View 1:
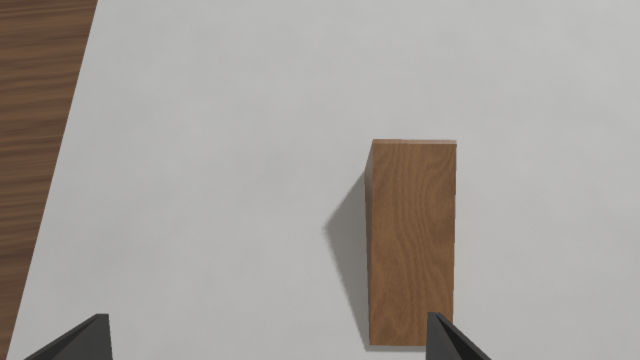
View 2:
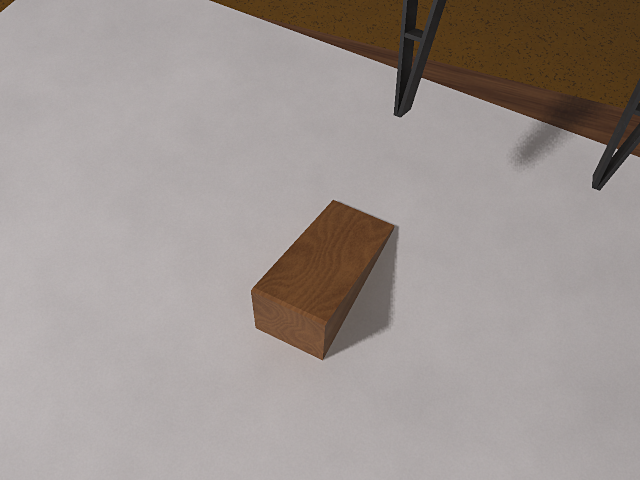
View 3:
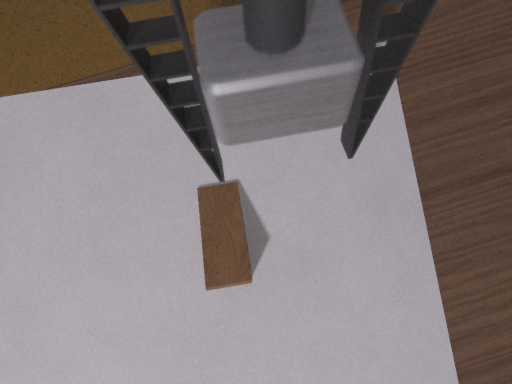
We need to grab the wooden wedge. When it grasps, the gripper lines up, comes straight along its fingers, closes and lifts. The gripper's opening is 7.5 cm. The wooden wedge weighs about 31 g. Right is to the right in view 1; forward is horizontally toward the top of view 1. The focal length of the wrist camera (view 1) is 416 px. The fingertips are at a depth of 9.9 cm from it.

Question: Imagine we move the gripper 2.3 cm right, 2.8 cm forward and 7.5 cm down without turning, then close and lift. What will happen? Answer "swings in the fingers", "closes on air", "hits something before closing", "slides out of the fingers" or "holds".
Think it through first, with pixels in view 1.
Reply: Open fingertips: (257, 269) and (431, 269)
Their height above the table: 0.7 cm
Way in: a finger hits the wooden wedge at (440, 295).
Answer: hits something before closing
